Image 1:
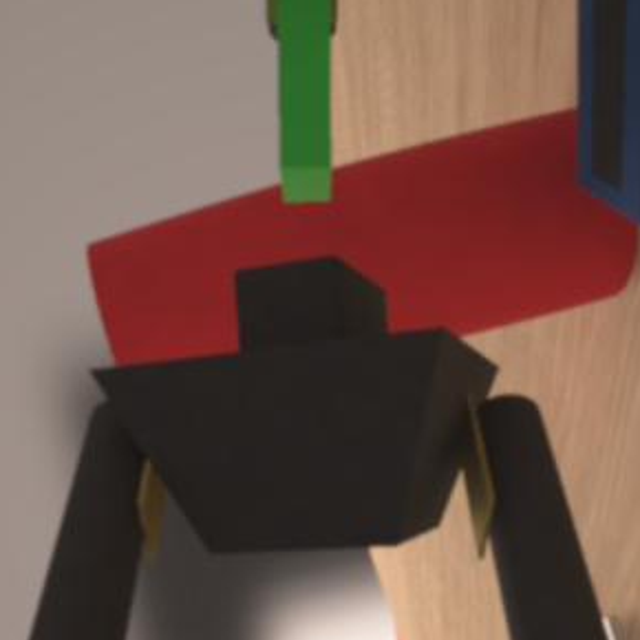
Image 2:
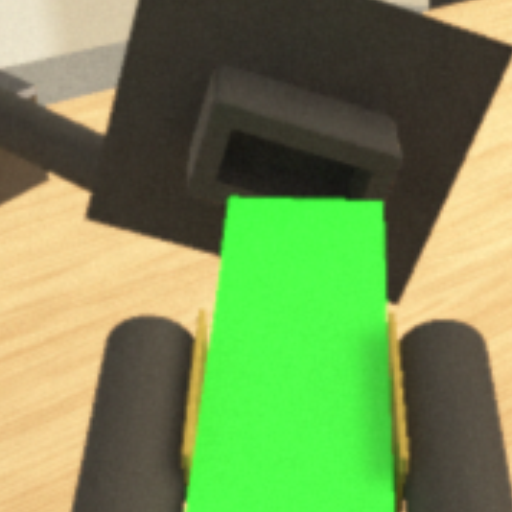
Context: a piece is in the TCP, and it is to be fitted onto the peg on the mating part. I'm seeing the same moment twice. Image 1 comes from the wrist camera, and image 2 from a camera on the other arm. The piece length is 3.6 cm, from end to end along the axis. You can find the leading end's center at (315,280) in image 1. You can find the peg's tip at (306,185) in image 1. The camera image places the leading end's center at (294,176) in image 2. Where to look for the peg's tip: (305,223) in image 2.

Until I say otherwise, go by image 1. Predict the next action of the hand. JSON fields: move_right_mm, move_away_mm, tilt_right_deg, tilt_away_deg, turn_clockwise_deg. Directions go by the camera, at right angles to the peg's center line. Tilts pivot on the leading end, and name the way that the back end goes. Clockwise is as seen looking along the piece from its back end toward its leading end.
{"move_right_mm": -1.1, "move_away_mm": 1.8, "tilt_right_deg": -4, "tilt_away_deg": 4, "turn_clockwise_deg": 18}
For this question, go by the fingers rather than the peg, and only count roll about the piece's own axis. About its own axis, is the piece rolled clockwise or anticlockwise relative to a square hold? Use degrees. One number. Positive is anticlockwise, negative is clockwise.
+18
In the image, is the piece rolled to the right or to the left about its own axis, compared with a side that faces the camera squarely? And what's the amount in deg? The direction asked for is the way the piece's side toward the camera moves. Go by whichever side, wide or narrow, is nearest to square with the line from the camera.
left, 17°
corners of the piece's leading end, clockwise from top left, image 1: (230,269), (336,253), (387,289), (298,301)
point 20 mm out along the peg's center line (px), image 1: (307,332)
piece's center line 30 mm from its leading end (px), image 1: (330,496)
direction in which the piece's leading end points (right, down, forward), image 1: [-0.07, -1.00, -0.06]
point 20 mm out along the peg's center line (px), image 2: (309,143)
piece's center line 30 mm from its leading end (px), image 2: (287,85)
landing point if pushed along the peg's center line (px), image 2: (290,230)
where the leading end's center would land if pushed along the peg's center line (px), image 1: (314,182)
